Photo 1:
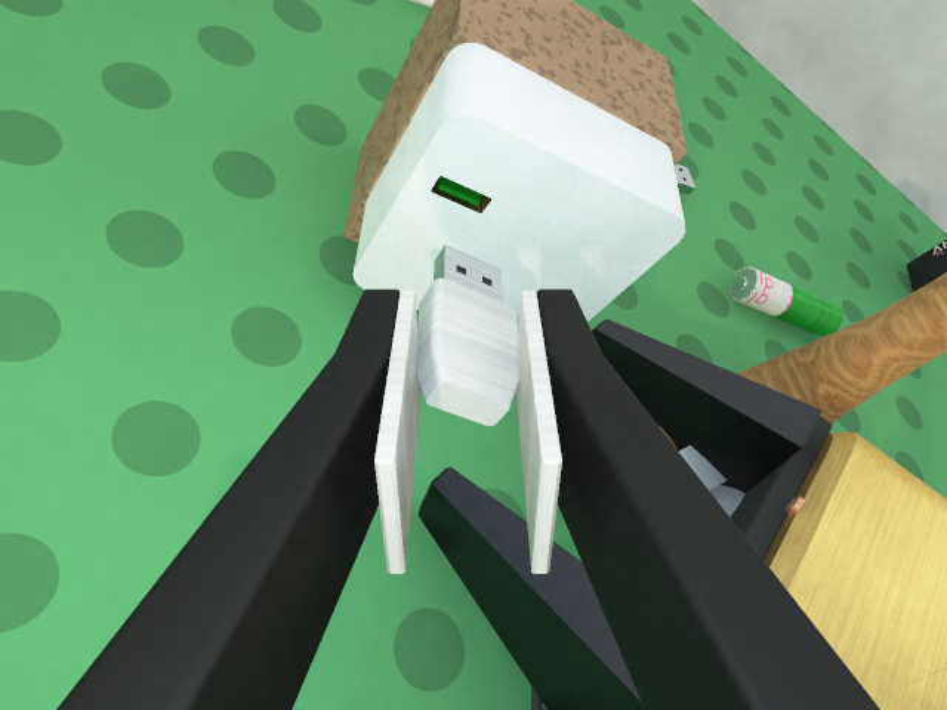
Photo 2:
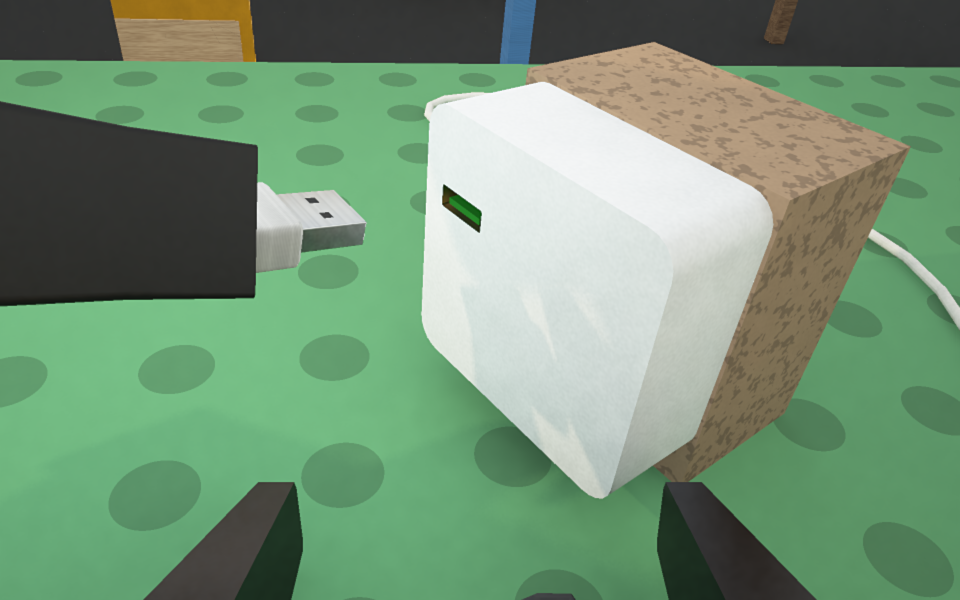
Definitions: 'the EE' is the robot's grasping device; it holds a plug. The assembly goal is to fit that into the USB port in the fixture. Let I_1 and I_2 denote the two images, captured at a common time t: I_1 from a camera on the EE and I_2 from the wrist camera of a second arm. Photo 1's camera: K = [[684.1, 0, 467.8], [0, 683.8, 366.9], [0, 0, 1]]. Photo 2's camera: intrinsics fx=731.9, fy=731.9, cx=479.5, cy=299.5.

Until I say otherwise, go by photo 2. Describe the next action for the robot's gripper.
Swing the plug's rear end 9° toward the bottom of the picture and 4° to the far side, pivoting on its tip. Shift the plug 4.5 mm toward the bottom of the picture and 3.1 mm to the far side. Then slide it straight in.
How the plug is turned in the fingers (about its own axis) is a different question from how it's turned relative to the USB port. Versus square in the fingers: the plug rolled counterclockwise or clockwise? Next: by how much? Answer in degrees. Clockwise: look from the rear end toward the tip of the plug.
clockwise, 29°
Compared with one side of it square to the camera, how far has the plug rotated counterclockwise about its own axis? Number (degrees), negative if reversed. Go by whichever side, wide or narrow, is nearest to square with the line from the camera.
-30
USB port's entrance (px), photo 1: (461, 195)
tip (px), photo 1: (468, 264)
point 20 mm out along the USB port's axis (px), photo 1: (456, 265)
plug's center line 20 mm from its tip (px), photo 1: (468, 339)
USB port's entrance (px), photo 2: (461, 208)
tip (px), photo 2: (348, 216)
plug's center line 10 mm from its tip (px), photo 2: (293, 222)
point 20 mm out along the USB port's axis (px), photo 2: (371, 237)
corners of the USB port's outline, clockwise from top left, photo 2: (442, 183), (482, 211), (480, 234), (441, 205)
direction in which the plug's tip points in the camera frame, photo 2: [0.79, -0.16, 0.60]
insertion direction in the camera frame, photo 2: [0.79, -0.32, 0.53]
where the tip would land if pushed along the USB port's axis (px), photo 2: (462, 182)
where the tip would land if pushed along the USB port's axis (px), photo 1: (473, 177)
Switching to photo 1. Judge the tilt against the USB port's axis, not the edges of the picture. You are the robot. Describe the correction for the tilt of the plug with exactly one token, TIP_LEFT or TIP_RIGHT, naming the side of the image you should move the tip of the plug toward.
TIP_RIGHT
